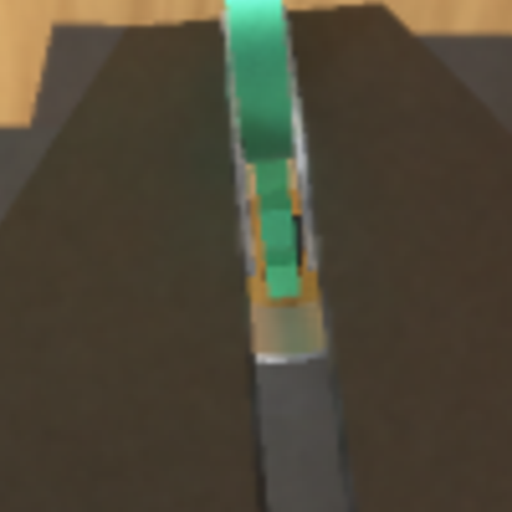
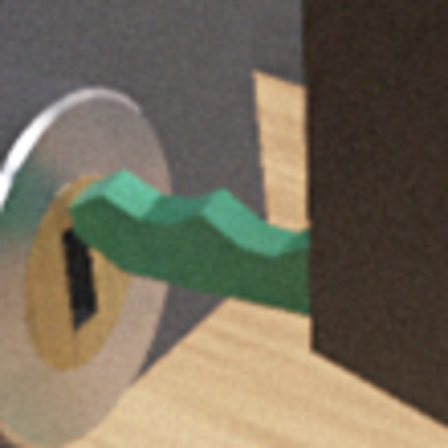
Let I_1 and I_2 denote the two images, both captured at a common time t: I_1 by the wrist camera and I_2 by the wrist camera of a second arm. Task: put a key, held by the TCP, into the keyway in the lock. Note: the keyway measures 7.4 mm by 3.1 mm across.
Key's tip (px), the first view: (283, 288)
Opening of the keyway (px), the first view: (285, 247)
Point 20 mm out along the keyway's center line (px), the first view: (260, 100)
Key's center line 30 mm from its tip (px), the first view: (259, 57)
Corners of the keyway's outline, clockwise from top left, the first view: (272, 213), (307, 214), (298, 282), (263, 281)
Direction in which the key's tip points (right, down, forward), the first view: [0.02, 0.55, 0.83]
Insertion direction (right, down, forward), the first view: [0.06, 0.55, 0.83]
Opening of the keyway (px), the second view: (79, 273)
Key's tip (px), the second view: (82, 208)
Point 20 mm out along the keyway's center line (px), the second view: (355, 333)
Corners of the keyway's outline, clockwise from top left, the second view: (60, 233), (86, 211), (98, 311), (72, 334)
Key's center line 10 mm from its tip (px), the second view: (217, 240)
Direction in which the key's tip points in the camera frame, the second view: [-0.91, -0.24, 0.34]
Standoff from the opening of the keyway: 1.2 mm
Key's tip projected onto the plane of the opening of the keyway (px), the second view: (66, 205)
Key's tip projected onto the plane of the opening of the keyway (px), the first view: (285, 296)
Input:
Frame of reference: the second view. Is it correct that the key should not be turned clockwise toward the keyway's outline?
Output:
No
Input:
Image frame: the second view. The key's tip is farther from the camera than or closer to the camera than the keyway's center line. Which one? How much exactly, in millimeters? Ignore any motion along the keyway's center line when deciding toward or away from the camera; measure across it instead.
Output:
Closer, 3.3 mm
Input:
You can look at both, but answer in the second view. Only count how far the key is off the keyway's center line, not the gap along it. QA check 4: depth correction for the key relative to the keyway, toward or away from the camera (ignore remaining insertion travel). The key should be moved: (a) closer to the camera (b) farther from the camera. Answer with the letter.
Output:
b
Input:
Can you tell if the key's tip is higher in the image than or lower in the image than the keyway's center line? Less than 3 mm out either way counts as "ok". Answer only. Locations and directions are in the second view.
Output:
Higher
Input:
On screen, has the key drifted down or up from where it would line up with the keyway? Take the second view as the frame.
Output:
Up
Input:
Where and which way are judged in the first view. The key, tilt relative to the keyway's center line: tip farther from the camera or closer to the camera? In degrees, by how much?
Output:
Farther, 1°
